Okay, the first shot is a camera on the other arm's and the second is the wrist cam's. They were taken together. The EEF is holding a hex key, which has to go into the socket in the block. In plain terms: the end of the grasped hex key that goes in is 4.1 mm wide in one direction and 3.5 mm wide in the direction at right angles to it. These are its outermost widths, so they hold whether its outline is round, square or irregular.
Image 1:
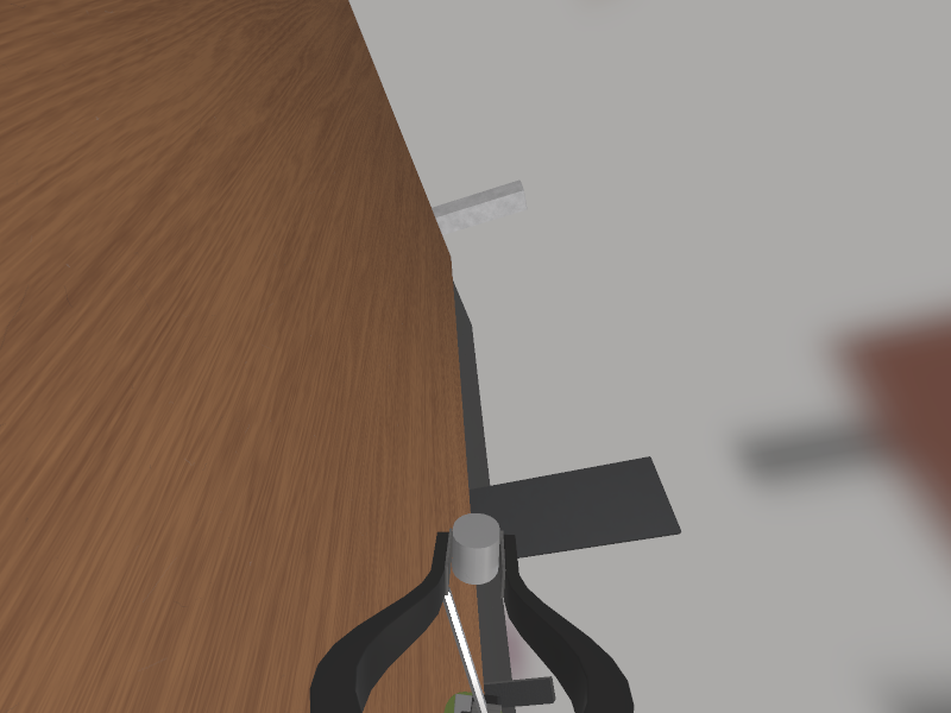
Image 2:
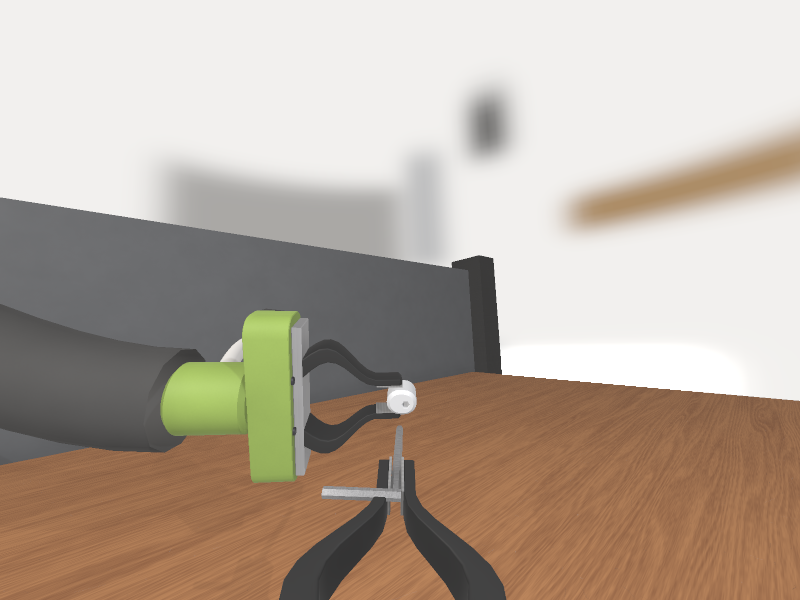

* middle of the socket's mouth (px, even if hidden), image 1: [473, 563]
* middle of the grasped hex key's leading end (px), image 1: [444, 589]
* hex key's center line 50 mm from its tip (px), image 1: [478, 695]
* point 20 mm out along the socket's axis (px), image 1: [471, 607]
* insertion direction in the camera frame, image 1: [0.03, -0.98, -0.19]
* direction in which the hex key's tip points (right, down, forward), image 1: [-0.26, -0.95, -0.16]
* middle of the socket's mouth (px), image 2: [405, 405]
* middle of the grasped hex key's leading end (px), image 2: [399, 428]
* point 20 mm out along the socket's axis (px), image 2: [405, 423]
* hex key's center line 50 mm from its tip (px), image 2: [397, 463]
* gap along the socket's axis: 9.3 mm
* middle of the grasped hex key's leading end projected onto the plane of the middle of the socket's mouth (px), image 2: [399, 419]
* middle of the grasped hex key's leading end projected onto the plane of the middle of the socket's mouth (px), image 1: [445, 568]
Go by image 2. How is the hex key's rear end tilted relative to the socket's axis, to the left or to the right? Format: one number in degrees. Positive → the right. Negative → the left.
-1
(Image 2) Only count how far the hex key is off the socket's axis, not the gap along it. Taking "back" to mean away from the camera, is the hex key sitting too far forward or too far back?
too far back
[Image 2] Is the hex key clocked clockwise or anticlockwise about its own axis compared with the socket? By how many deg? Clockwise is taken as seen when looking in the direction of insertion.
Unclear from this view: probably between 19 degrees clockwise and 16 degrees anticlockwise. I'd look again from closer, or from another side.
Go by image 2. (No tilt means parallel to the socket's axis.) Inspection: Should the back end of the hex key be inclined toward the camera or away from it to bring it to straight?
The back end should be inclined 17° away from the camera.
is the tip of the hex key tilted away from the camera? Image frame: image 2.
yes
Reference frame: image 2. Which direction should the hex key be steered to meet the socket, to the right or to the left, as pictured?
It should be steered to the right.
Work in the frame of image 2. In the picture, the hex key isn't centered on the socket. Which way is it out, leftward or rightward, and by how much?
Leftward, 3.8 mm
